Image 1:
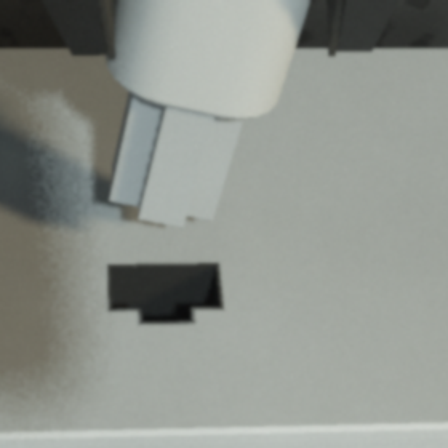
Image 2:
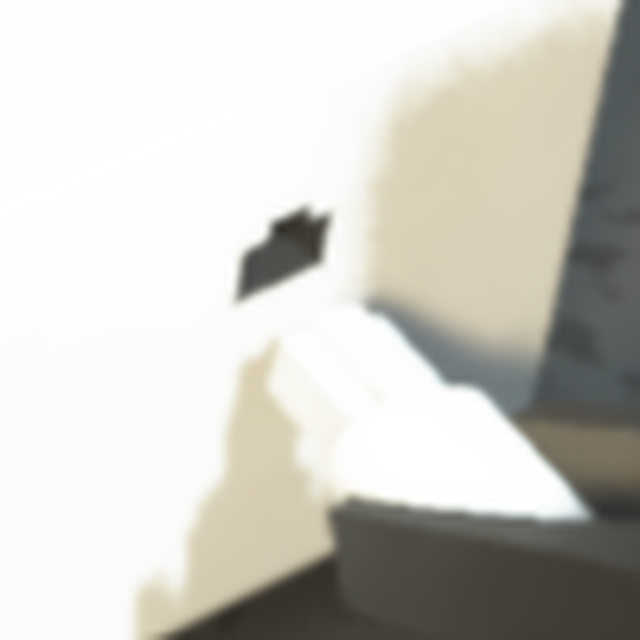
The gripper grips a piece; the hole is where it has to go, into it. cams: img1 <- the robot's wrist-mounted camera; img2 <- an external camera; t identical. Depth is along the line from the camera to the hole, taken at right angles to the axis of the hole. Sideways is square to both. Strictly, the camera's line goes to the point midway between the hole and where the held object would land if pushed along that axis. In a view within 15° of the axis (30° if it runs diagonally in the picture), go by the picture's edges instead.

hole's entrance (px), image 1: (164,286)
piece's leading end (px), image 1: (161,194)
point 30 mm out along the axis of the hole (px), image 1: (169,47)
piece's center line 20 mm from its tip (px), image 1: (203,35)
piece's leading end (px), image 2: (323,351)
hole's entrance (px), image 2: (282,257)
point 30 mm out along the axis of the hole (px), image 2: (499,424)
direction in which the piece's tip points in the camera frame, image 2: [-0.36, -0.54, 0.76]
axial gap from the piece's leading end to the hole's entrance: 7.2 mm
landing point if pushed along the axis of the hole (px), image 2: (274,312)
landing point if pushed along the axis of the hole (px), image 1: (160,244)

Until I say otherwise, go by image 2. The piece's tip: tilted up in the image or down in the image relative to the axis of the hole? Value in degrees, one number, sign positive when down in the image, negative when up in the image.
-8

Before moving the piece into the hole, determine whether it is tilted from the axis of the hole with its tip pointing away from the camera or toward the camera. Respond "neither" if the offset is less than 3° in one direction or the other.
away

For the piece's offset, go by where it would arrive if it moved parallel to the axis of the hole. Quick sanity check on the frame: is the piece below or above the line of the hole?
Below

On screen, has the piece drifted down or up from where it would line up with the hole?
Down

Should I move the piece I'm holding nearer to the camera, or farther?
I should move it nearer.

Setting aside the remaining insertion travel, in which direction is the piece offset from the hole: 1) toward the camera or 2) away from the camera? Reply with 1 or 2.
2

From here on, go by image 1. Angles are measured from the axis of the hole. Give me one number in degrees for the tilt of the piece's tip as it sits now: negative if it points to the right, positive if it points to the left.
+11°
